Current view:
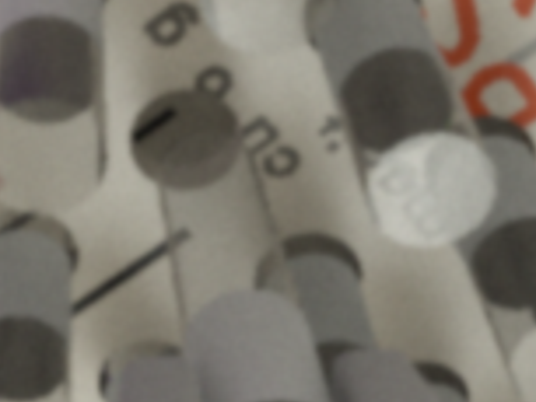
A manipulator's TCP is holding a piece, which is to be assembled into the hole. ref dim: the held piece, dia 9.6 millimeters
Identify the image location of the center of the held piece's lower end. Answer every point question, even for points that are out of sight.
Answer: (206, 173)

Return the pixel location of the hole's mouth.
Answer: (185, 140)

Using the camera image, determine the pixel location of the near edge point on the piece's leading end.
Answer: (200, 131)

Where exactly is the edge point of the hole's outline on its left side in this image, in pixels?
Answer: (129, 148)

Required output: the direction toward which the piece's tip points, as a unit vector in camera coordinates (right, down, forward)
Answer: [-0.04, -0.49, 0.87]

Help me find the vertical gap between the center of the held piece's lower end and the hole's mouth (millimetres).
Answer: 5.3

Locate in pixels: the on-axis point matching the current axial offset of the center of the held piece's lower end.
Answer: (188, 166)

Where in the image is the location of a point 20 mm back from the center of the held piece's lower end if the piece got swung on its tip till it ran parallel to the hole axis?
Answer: (223, 288)

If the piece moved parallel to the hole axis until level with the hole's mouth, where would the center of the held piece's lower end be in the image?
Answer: (202, 147)

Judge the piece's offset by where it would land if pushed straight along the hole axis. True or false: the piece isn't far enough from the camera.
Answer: False

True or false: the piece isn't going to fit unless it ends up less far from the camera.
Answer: True

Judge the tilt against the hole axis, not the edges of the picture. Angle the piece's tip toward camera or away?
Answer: toward

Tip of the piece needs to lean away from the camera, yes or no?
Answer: No

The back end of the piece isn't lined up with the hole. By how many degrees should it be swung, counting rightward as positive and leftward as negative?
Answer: -2.2°

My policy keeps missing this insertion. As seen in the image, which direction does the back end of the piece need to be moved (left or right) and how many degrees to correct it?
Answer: Left, 2.2 degrees
